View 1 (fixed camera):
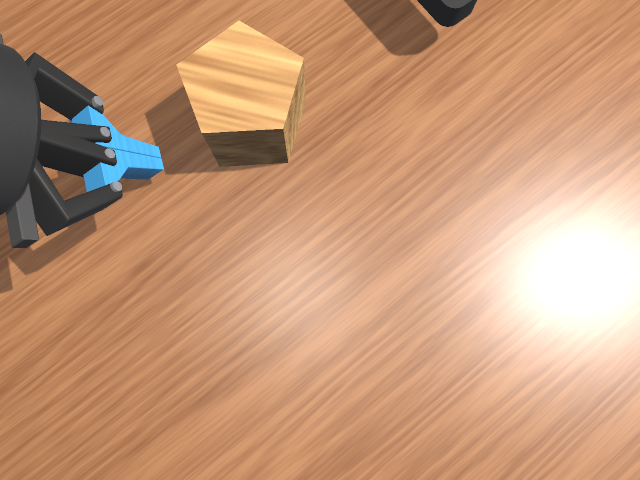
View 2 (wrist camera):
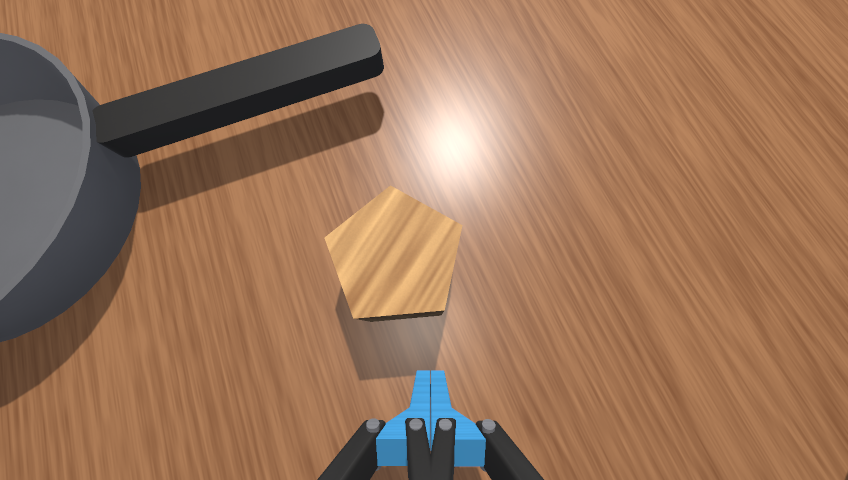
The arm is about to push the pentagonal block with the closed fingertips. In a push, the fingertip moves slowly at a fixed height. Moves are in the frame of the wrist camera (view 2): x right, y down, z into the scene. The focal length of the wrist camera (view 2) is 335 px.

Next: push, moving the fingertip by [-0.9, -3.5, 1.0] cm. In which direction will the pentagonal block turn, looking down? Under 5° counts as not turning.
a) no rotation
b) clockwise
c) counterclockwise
a

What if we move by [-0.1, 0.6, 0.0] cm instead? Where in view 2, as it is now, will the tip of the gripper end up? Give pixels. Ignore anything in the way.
[428, 394]

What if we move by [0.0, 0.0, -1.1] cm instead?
[431, 394]

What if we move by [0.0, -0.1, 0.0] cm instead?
[430, 380]
